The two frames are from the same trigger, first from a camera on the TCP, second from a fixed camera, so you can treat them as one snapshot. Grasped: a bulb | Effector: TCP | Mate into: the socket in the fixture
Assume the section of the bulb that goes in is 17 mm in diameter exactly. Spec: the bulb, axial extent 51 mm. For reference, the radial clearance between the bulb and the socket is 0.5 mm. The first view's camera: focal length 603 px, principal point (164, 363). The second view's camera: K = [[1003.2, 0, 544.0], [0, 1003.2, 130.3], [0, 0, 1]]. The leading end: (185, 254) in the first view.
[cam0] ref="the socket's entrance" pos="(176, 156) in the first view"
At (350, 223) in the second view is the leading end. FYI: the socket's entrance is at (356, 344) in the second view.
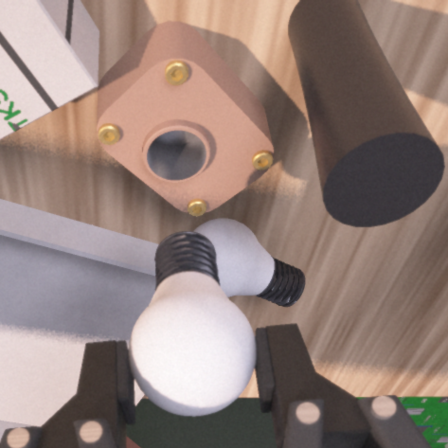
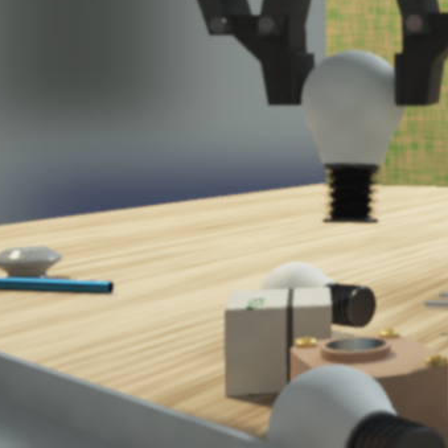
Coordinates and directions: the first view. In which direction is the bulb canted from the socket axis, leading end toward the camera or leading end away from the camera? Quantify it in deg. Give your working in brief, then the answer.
If it were straight, the bulb would be seen about 46° from end-on
It's seen about 39° from end-on
Its rear end leans 46 - 39 = 7° toward the camera, so its leading end points away from the camera
Answer: 7° away
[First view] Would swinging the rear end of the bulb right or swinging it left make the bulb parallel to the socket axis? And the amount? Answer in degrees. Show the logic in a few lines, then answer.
Leading end at (185, 254)
50 mm back along its center line: (195, 401)
If it were straight, that would be at (199, 415)
The difference has a component of 2.1 px left
At about 4.49 px/mm, that's 2.1 / 4.49 = 0.5 mm
Its rear end leans asin(0.5 / 50) = 1° that way, so its leading end points right
Answer: 1° right
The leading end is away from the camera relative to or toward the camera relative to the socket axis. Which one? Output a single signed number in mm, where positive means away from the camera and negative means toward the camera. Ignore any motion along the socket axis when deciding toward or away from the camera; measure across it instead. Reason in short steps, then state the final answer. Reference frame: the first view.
The first view: leading end at (185, 254), socket at (176, 156)
The second view: leading end at (350, 223), socket at (356, 344)
Let g be the gap along the axis, d the offset away from the first view's camera, and s the offset to the right in the first view
s ≈ 0.0 mm
In the first view it looks 25.4 mm out along the axis: 0.61 g + 0.79 d = 25.4
In the second view it looks 34.3 mm out along the axis: 0.98 g - 0.21 d - 0.08 s = 34.3
Solving: g = 35.9 mm, d = 4.4 mm
Answer: +4.4
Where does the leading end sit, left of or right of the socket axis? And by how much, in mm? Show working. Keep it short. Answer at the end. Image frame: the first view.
Leading end at (185, 254), socket at (176, 156)
Gap along the axis ≈ 36.1 mm
Pushed straight in, it lands at (177, 167)
Its miss has a component of 0.1 px right
Scale that way ≈ 3.31 px/mm
Offset = 0.1 / 3.31 = 0.0 mm
Answer: 0.0 mm
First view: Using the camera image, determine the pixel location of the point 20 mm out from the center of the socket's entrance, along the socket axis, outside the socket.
(180, 202)
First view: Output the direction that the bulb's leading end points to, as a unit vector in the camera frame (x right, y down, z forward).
[-0.02, -0.76, 0.65]
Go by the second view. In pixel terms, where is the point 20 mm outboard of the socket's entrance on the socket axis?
(355, 276)
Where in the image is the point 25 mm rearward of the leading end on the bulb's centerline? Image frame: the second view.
(352, 137)
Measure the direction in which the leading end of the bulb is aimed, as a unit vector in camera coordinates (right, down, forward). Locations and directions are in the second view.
[-0.01, 0.99, -0.10]
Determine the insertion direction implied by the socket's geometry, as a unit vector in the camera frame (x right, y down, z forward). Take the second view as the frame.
[0.00, 1.00, 0.02]
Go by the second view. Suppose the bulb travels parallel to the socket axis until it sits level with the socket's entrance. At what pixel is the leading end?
(351, 347)
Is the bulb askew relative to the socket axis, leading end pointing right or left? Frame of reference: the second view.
left
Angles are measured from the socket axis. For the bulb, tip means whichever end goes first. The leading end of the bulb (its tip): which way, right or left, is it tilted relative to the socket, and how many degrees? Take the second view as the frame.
Left, 2°
